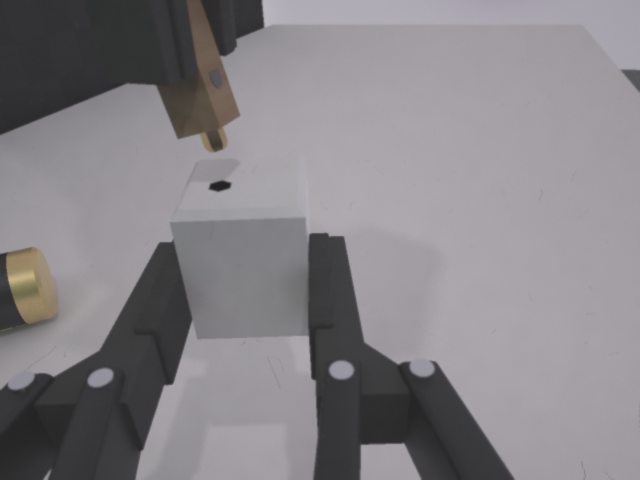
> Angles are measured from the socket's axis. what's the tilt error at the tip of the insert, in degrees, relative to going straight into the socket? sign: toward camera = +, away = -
+13°

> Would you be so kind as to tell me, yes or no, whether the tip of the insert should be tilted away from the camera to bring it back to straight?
Yes

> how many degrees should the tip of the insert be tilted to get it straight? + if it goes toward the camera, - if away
-13°

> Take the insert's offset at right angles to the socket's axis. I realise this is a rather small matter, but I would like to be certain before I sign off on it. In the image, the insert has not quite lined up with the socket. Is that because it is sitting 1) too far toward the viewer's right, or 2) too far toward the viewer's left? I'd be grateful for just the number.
1

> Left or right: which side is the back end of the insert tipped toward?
Left

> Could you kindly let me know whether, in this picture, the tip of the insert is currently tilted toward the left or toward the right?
The tip is tilted toward the right.
